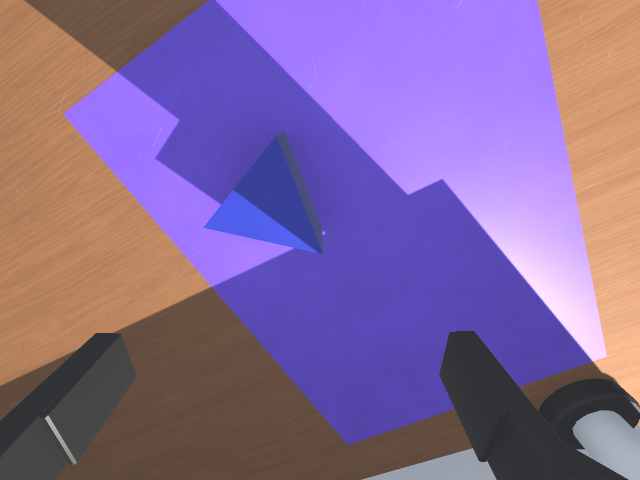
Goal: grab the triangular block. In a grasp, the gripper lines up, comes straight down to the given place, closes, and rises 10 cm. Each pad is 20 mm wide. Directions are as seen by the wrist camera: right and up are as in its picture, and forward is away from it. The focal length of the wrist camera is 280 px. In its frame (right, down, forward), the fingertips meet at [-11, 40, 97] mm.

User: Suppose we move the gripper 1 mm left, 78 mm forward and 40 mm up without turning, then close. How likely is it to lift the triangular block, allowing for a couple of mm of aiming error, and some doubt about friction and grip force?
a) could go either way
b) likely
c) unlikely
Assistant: c

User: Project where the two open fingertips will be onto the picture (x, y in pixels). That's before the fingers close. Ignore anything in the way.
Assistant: [213, 238] and [386, 238]

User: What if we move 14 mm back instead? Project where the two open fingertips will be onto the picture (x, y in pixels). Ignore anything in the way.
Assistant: [97, 375] and [464, 373]

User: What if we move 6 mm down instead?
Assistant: [130, 371] and [443, 369]

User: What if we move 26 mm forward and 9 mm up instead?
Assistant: [170, 309] and [417, 308]

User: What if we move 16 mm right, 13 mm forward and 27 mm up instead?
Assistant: [192, 273] and [469, 272]
